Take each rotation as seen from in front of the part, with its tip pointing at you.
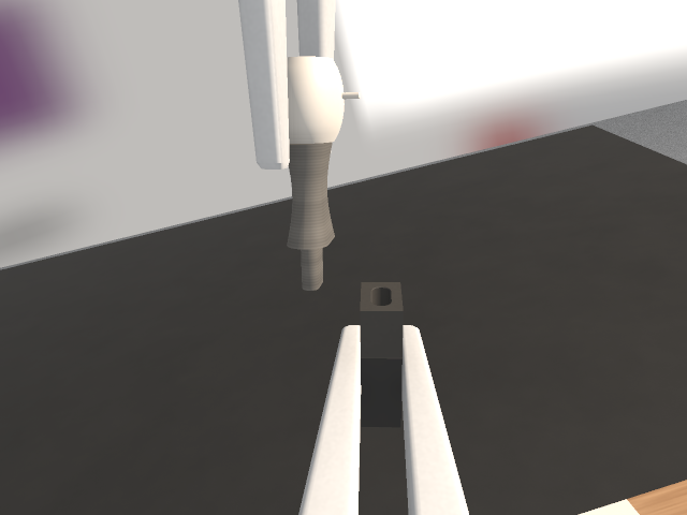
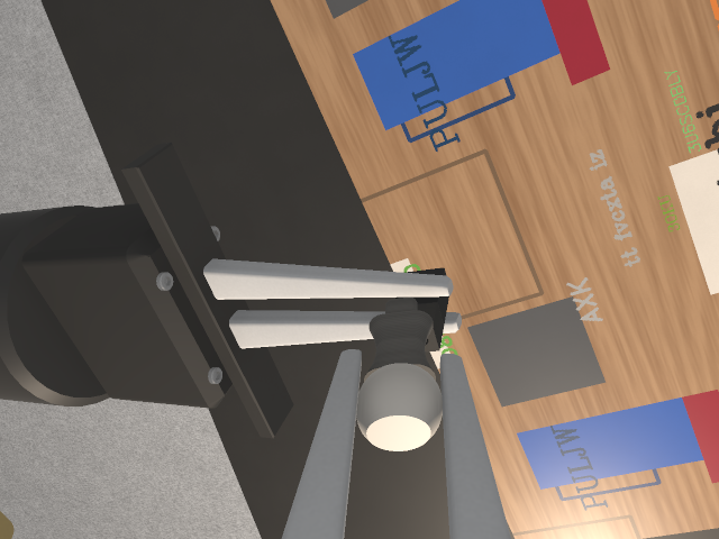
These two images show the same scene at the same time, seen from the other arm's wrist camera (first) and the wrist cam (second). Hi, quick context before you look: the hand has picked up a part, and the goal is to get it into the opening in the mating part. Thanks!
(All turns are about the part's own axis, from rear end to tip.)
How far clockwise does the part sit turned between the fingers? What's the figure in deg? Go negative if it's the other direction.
10.7

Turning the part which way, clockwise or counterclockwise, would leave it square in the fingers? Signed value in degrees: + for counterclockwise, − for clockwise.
10.7

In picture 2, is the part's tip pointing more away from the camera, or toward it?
Away
